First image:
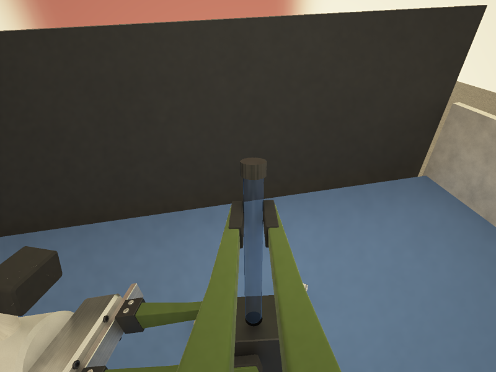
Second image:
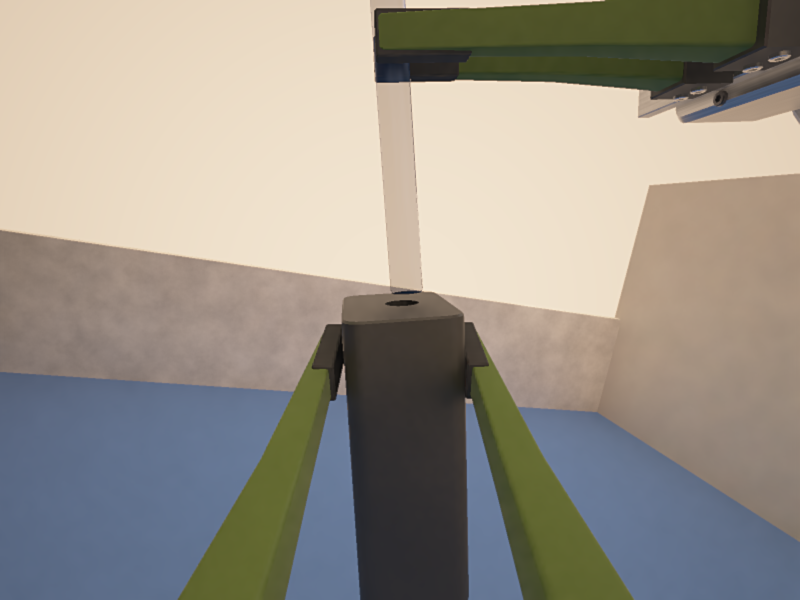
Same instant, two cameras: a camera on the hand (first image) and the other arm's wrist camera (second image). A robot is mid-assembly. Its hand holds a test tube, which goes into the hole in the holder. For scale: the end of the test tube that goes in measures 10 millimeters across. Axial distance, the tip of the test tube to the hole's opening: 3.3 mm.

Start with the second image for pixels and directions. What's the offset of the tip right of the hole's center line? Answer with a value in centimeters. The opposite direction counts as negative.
0.17
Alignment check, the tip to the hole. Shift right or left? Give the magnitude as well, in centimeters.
0.17 cm left
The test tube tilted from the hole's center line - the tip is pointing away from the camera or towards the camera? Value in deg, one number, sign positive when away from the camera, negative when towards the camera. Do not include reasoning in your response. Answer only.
-1.4
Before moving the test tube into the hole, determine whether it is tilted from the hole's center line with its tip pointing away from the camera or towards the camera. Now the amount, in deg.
1.4 degrees towards
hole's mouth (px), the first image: (253, 318)
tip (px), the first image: (253, 317)
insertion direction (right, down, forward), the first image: [0.03, 0.92, 0.39]
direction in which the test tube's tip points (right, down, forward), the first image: [0.01, 0.93, 0.37]
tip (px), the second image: (406, 292)
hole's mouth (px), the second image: (401, 303)
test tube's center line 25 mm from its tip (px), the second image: (401, 210)
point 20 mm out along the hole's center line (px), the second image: (399, 238)
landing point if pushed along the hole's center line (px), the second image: (407, 302)
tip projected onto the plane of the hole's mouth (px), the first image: (253, 320)
